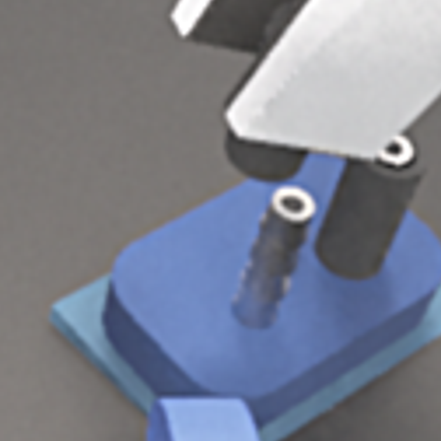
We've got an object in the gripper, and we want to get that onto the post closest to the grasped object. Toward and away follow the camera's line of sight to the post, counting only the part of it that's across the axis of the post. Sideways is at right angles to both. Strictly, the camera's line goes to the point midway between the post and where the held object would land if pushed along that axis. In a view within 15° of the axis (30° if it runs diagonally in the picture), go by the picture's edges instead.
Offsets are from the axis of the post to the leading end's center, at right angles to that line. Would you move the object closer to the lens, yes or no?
No
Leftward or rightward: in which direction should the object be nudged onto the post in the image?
Rightward
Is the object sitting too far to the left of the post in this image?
Yes
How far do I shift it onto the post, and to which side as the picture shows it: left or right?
6.3 mm to the right
